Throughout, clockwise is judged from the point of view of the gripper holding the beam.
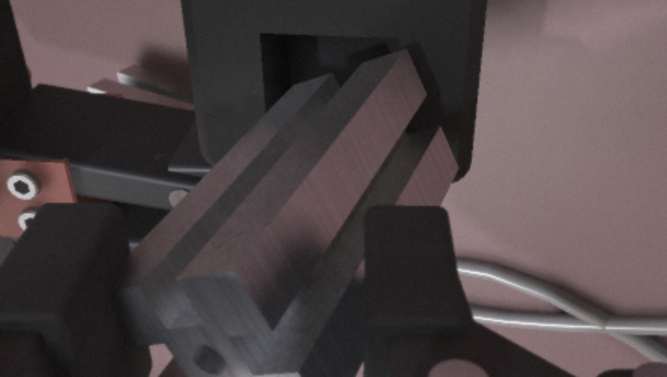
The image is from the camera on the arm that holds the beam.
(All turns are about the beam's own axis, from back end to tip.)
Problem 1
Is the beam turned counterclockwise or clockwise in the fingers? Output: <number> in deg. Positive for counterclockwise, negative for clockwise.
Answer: 27
